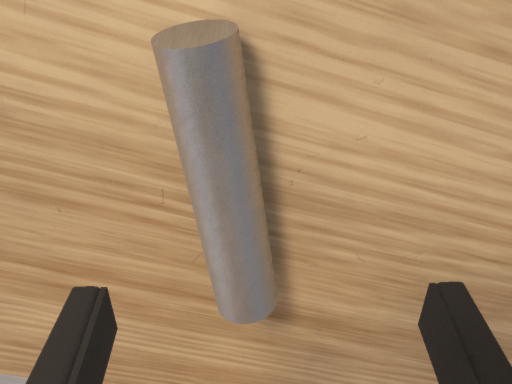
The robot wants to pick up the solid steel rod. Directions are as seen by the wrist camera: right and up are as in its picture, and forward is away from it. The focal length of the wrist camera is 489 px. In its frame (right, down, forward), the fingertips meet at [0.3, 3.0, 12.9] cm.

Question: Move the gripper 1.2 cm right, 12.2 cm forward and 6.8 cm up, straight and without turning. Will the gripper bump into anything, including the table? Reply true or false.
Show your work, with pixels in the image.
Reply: Path of the gripper's tip: [268, 305] to [285, 117]
Height above the table: 12.6 cm to -1.2 cm
After 9.5 cm, a finger hits the solid steel rod at [185, 139].
Answer: true
